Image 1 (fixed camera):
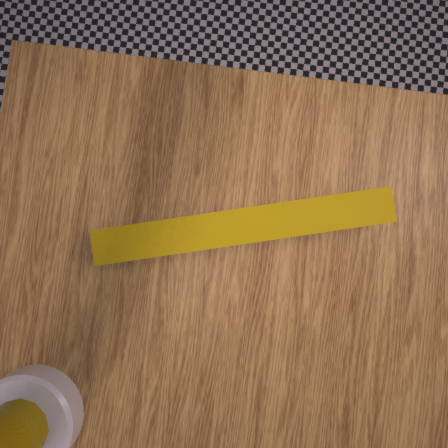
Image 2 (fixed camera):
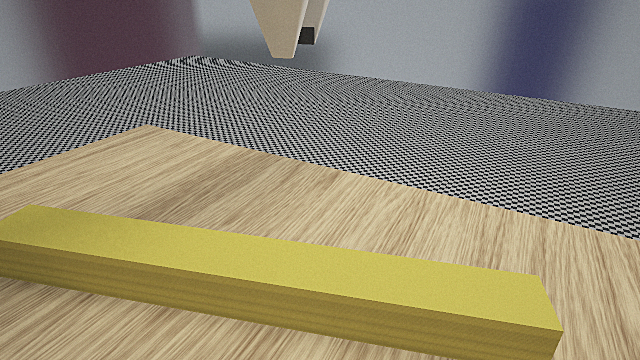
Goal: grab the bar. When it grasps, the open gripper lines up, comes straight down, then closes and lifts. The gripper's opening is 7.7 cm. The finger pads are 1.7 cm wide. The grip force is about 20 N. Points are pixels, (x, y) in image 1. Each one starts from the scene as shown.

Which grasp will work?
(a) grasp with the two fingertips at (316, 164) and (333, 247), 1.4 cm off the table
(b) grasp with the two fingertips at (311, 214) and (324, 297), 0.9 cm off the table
(a)

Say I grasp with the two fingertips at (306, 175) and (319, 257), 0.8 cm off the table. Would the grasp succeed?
Yes

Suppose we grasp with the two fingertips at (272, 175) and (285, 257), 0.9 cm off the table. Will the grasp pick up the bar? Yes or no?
Yes

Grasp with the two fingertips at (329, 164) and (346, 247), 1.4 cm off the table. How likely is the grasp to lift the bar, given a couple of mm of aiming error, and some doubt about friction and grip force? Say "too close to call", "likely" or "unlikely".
likely

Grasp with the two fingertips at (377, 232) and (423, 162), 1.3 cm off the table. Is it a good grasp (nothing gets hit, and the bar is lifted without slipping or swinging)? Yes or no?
No

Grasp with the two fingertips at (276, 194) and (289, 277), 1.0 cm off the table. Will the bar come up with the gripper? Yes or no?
Yes

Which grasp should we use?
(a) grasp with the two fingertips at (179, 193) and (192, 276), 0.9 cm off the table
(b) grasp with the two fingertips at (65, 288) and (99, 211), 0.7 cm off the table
(a)
